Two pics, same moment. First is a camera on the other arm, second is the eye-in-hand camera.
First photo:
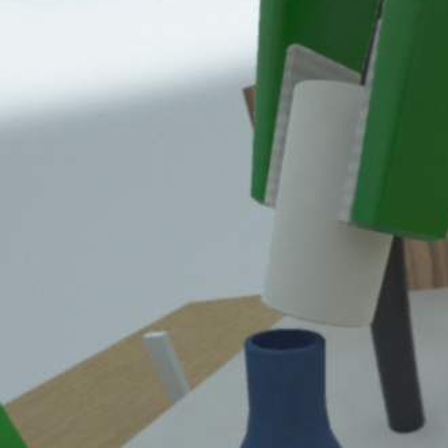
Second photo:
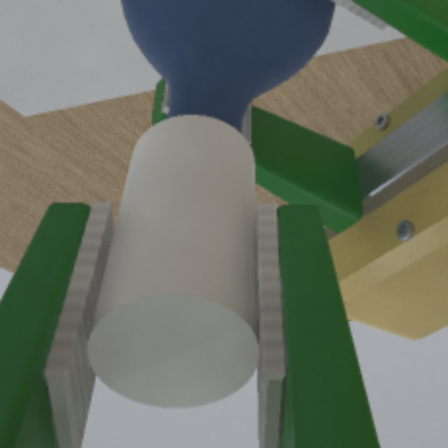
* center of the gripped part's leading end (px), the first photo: (316, 310)
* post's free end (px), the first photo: (284, 339)
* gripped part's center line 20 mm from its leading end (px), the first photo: (342, 182)
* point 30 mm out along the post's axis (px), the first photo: (276, 131)
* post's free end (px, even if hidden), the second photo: (195, 167)
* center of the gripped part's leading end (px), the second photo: (193, 164)
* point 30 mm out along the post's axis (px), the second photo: (158, 363)
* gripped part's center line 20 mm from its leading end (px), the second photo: (182, 272)
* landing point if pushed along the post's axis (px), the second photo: (197, 143)
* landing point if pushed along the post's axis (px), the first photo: (317, 333)
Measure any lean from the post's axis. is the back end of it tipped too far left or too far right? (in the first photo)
right
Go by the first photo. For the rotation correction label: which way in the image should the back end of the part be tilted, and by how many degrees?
Left, 12°
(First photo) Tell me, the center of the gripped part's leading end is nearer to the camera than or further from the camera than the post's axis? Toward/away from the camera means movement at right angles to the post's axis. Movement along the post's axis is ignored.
further
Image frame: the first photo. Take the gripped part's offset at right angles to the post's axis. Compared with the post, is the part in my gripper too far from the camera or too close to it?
It's too far from the camera.
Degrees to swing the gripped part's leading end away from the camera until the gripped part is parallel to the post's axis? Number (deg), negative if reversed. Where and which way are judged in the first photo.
1
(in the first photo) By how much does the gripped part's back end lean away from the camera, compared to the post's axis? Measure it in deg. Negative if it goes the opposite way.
1
